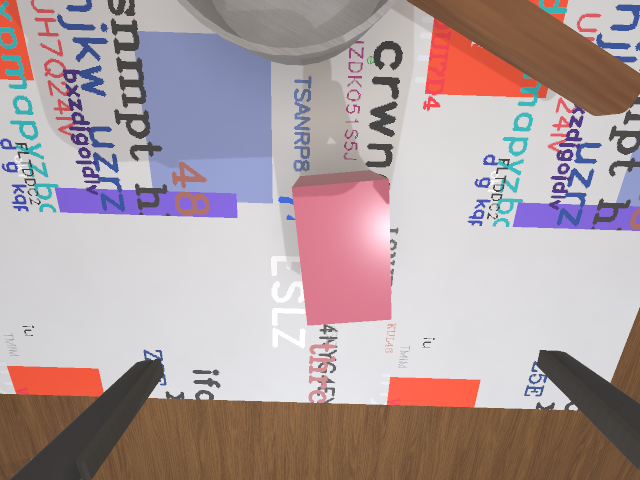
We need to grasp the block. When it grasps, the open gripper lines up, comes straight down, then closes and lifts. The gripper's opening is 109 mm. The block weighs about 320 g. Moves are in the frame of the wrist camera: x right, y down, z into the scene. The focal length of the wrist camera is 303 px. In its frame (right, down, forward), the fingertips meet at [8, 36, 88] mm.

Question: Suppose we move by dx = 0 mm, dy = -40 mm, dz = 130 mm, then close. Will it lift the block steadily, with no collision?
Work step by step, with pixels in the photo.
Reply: Open fingertips: [256, 235] and [407, 231]
Their height above the table: 34 mm
Way in: clear.
The fingers overlap it by 36 mm from their tips.
Width at the pads: 55 mm
Once gripped, the pads press on it head-on.
Weight: about 320 g
Center of mass: [341, 241], 6 mm horizontally from the middle of where it's gripped
The pads can hold that.
Answer: Yes.
